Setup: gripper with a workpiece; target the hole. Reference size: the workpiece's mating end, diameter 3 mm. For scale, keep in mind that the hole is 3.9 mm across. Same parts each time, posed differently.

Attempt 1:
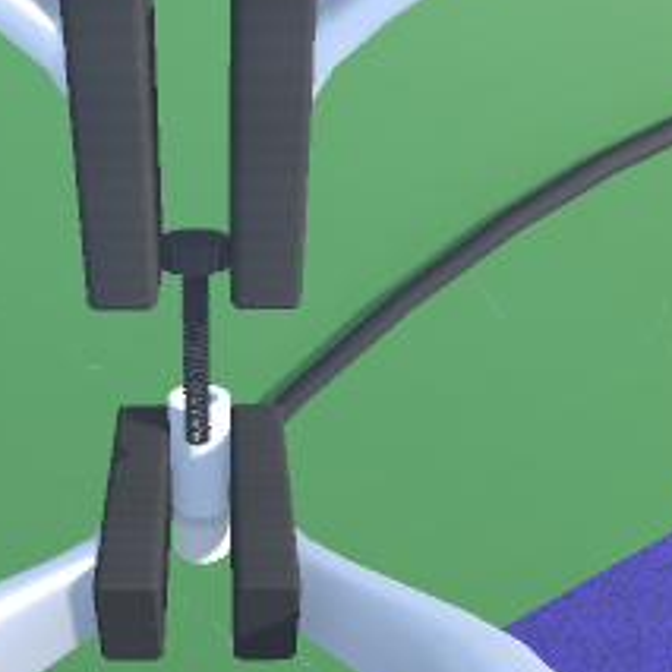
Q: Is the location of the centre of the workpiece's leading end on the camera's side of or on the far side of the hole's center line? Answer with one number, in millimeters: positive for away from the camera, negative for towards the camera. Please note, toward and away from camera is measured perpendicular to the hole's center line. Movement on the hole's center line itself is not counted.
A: -10.7

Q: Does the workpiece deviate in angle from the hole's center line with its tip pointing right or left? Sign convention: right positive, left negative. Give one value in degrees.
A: 0

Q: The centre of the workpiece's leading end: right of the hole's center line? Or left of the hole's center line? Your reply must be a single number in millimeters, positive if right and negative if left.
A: -0.3

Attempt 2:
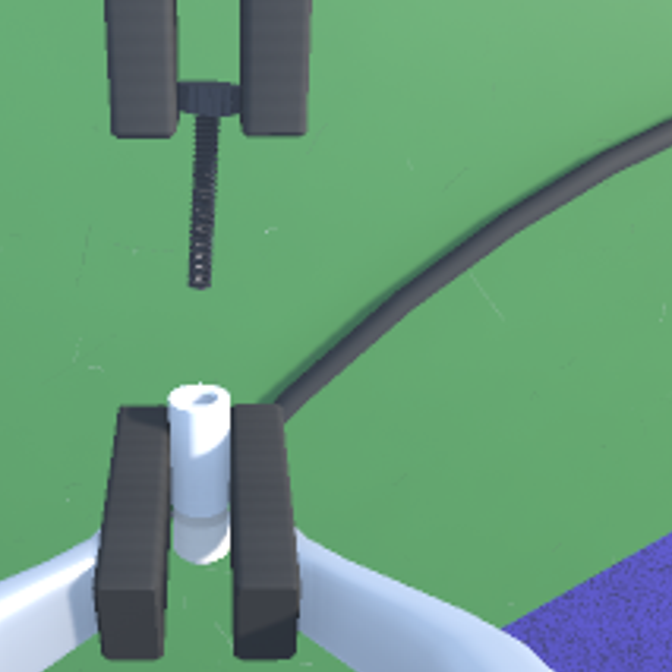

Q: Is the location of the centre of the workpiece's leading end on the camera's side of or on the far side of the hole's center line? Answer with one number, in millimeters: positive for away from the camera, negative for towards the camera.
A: 3.7

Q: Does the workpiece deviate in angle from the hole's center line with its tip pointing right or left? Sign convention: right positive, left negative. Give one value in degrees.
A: -4

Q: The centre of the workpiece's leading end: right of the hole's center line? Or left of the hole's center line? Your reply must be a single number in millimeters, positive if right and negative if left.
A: 0.2

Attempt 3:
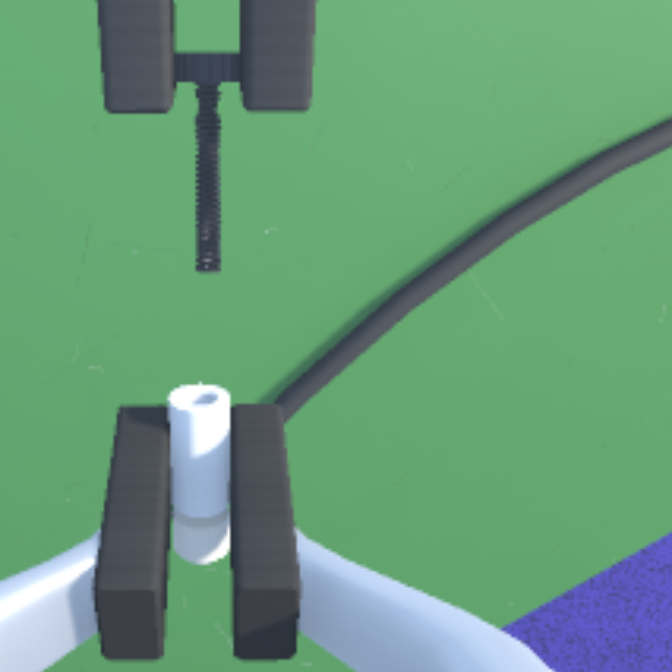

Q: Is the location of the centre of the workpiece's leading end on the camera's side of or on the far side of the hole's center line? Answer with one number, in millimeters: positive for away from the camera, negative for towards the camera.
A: -1.0

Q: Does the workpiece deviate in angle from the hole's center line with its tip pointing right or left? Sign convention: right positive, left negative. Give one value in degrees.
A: 0

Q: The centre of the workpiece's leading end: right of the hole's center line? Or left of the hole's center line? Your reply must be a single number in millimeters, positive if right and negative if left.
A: 1.3

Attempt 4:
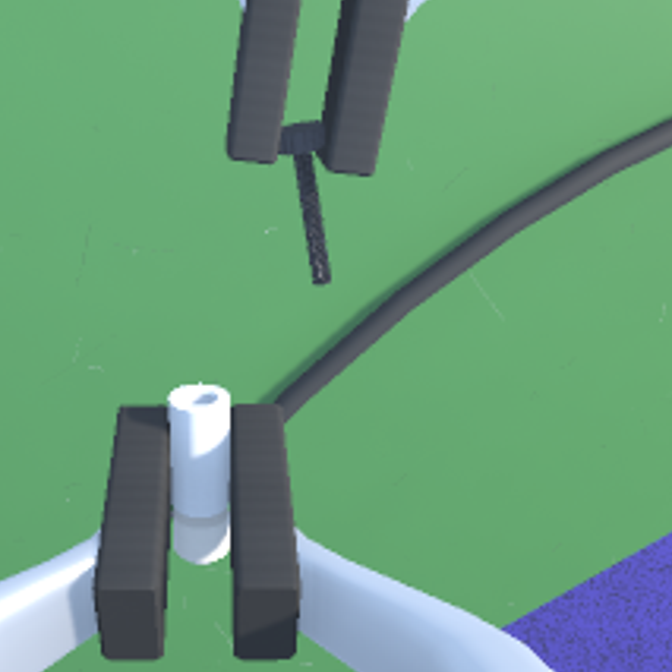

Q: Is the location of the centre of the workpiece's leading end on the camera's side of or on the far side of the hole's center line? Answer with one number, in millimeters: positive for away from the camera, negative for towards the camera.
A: 28.5

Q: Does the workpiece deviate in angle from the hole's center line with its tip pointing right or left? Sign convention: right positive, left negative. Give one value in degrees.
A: 11

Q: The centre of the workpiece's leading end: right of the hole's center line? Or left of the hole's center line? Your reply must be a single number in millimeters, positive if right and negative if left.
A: 16.3

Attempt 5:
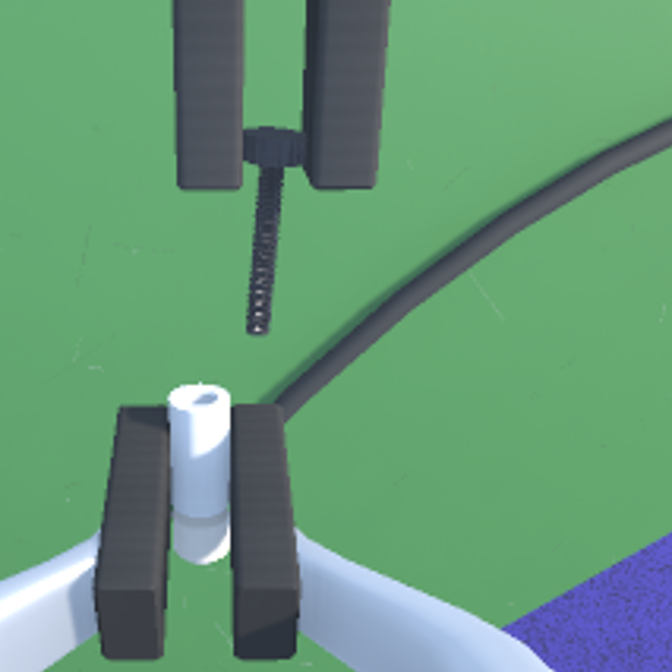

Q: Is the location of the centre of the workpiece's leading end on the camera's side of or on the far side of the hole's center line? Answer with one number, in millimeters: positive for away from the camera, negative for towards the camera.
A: 0.2

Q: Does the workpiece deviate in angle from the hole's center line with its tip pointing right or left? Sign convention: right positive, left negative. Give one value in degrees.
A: -4

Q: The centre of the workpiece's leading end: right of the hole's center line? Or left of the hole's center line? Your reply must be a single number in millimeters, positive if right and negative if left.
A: 7.0

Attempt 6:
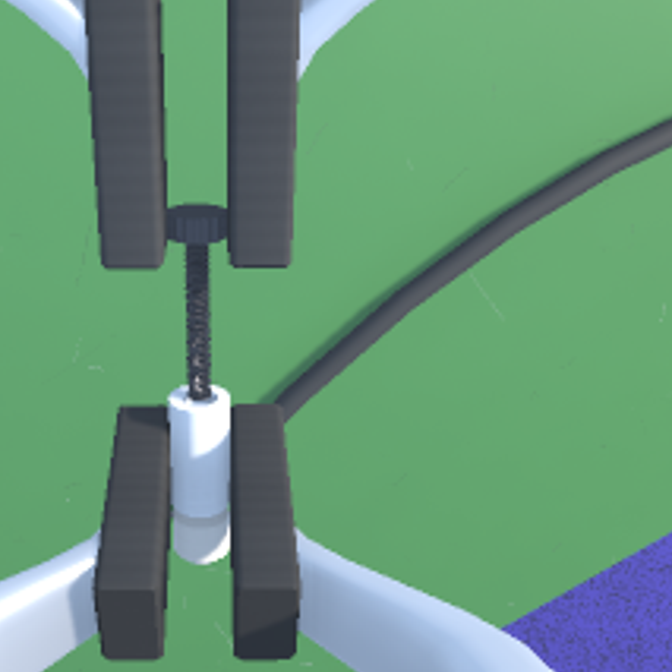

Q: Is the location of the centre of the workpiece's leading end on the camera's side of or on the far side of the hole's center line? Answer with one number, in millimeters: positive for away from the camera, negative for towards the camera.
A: 0.0

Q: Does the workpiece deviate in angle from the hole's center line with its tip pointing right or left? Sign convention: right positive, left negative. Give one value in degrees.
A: 0

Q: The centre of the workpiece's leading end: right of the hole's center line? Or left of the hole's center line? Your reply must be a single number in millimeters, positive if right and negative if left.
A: 0.0

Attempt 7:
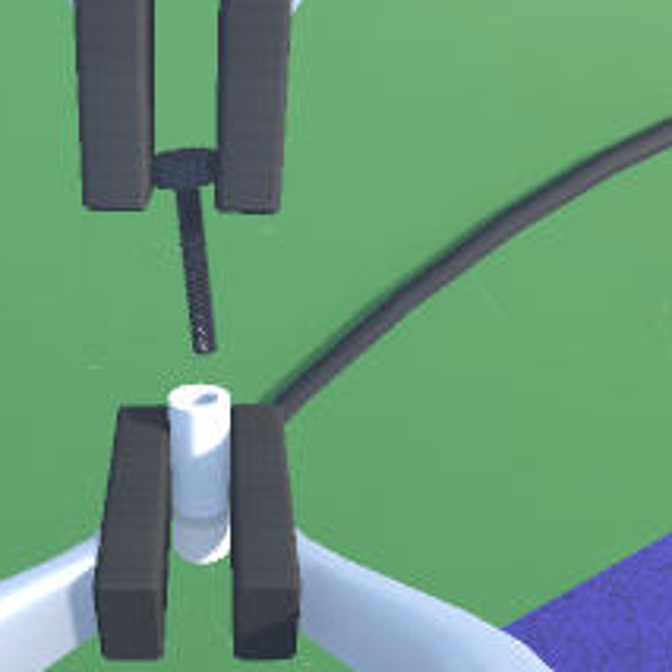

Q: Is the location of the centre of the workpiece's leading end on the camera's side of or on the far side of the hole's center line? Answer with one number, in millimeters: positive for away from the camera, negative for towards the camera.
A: -0.9

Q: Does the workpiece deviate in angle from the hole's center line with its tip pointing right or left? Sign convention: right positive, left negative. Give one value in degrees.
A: 5

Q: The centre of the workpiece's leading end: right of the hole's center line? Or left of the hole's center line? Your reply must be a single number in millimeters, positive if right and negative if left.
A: 0.8

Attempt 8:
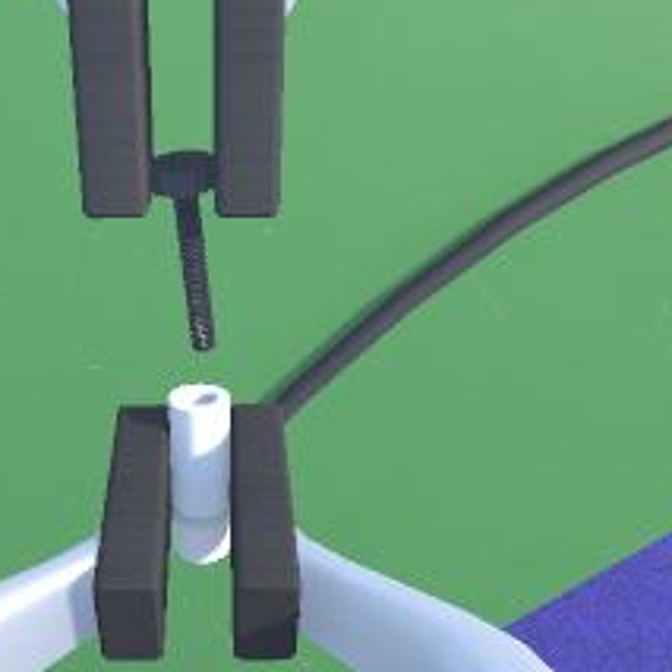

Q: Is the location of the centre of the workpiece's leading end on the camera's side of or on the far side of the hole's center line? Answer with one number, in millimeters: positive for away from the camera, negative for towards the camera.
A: 1.2

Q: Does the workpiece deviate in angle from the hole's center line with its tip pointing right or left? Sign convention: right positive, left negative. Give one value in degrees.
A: 5

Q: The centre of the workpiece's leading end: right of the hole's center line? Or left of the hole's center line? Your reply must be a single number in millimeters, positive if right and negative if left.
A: 0.7
